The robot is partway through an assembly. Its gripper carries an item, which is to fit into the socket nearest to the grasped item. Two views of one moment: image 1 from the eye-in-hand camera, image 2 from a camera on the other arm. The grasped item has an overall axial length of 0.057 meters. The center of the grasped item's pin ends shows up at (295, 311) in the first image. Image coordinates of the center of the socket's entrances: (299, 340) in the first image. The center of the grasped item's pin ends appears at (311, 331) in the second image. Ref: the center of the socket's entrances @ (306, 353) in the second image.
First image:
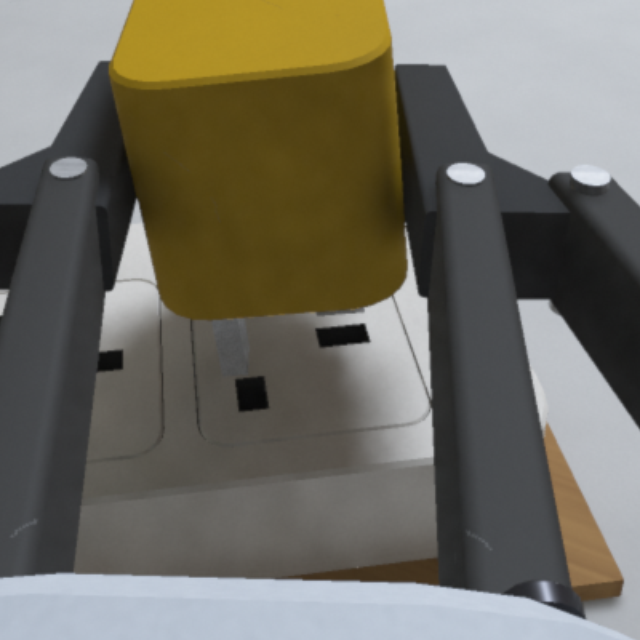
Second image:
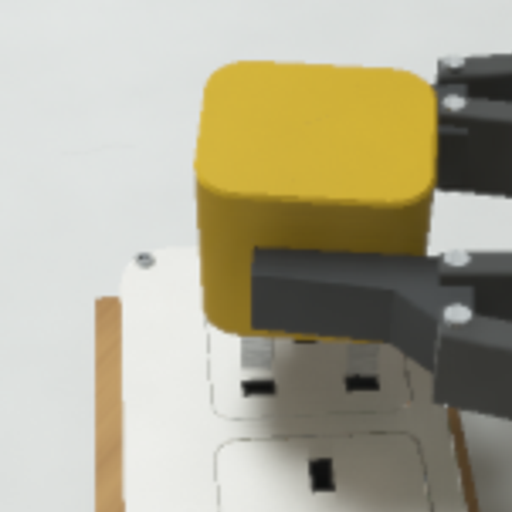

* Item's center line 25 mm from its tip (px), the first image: (278, 189)
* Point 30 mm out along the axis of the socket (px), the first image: (295, 195)
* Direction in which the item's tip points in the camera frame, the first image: [0.13, 0.88, 0.46]
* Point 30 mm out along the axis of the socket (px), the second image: (309, 248)
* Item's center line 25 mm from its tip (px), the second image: (314, 249)
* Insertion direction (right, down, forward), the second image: [-0.03, 0.63, 0.78]
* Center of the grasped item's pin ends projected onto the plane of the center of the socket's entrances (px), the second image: (311, 355)
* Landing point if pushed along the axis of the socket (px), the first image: (296, 344)
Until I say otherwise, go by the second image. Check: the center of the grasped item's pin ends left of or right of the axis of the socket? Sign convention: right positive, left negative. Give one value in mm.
+1.0
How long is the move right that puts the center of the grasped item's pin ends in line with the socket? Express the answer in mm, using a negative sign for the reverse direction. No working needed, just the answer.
-1.0
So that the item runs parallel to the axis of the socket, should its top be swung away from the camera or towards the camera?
Away
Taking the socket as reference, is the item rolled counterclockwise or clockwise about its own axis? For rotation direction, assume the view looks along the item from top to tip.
Clockwise
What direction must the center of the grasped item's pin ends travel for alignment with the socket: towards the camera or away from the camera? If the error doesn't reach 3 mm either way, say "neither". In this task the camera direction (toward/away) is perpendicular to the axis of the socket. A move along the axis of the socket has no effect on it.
neither
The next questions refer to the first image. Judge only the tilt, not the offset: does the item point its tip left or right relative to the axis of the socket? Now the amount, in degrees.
5.1 degrees right
